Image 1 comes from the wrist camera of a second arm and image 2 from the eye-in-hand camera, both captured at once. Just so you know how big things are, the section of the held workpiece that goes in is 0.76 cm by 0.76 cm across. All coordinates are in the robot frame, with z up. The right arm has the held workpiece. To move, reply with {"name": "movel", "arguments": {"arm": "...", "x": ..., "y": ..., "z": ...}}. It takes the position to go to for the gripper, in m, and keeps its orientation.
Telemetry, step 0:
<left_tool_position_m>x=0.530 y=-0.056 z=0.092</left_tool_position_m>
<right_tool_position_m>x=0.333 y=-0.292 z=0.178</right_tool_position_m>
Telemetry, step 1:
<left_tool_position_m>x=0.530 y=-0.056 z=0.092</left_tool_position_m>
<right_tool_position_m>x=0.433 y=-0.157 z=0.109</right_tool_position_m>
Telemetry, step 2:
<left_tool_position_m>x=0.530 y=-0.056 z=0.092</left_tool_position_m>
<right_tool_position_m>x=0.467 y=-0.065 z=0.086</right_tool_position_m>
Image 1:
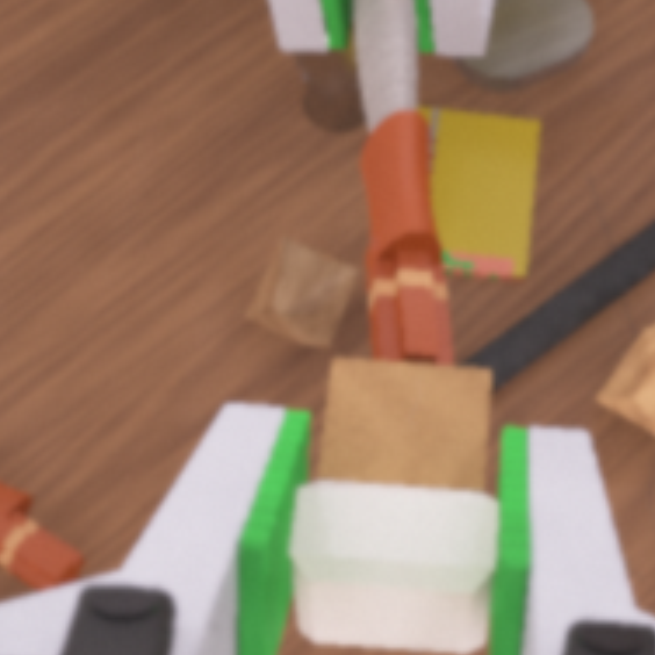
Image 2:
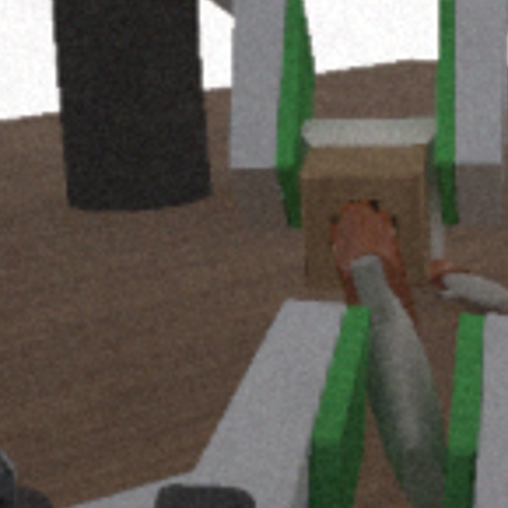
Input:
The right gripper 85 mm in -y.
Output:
{"name": "movel", "arguments": {"arm": "right", "x": 0.467, "y": -0.150, "z": 0.086}}
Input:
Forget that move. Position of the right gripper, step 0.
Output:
x=0.333 y=-0.292 z=0.178
